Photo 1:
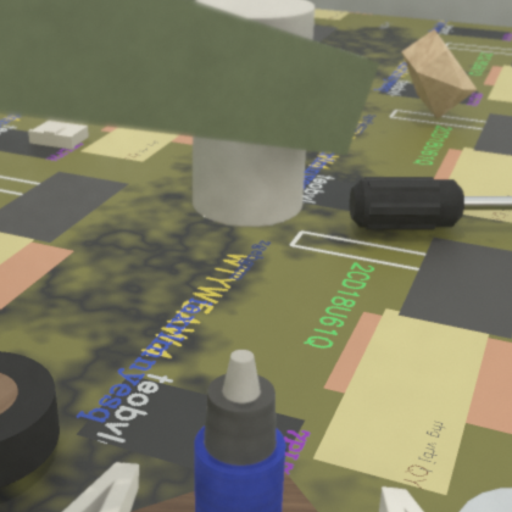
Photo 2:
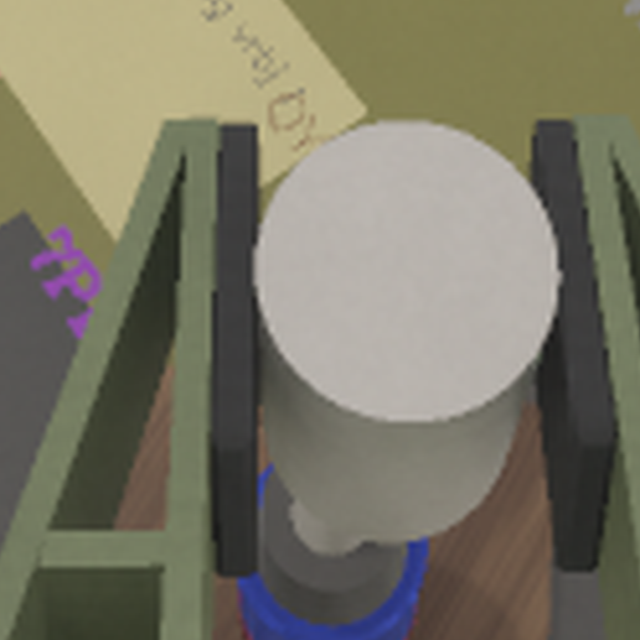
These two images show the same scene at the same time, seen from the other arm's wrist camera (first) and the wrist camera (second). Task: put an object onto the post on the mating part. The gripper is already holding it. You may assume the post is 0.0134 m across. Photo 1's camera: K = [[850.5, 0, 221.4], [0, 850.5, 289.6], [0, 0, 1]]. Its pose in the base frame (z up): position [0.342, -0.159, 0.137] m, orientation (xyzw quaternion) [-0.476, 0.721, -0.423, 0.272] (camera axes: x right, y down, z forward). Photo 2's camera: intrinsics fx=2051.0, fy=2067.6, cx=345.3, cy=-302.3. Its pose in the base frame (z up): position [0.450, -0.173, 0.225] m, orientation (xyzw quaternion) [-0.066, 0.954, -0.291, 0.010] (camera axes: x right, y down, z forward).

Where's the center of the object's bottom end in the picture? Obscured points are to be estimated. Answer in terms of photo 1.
[247, 204]

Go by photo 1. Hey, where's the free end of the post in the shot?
[242, 356]

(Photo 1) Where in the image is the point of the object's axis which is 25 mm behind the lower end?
[252, 37]

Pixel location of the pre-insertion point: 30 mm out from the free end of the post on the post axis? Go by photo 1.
[246, 196]

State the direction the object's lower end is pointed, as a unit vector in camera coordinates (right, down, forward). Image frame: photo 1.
[-0.01, 0.87, 0.49]

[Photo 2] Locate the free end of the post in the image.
[333, 490]

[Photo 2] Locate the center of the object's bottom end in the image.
[387, 411]

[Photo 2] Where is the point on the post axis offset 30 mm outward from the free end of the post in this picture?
[340, 383]

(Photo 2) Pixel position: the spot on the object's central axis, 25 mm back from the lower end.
[403, 290]

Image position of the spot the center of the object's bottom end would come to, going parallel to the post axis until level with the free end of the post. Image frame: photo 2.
[373, 515]

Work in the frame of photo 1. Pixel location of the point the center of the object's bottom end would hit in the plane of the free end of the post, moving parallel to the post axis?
[242, 368]

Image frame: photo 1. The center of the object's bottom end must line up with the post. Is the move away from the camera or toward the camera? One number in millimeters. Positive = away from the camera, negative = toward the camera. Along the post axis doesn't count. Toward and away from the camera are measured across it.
3.7

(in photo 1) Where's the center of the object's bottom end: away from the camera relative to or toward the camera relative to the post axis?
toward

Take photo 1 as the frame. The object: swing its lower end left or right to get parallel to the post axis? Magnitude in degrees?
0°

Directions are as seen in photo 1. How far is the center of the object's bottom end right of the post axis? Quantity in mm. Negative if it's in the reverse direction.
0.2

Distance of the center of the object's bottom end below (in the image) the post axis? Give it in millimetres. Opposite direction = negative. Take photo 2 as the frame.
1.9
